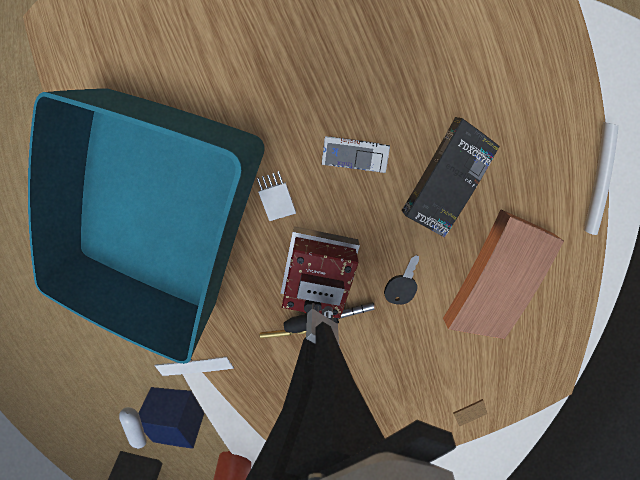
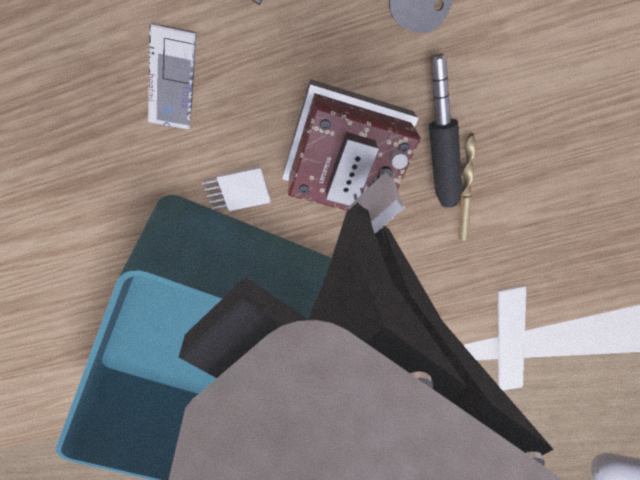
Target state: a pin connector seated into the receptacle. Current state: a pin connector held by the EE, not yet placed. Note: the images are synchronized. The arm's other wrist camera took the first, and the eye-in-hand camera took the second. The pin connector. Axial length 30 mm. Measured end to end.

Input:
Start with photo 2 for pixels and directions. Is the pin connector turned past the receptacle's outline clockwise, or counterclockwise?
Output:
clockwise

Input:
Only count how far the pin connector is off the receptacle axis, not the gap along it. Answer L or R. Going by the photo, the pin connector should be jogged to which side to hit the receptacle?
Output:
L

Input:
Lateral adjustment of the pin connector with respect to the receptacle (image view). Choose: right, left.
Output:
Left

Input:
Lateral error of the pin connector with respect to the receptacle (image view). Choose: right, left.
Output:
Right
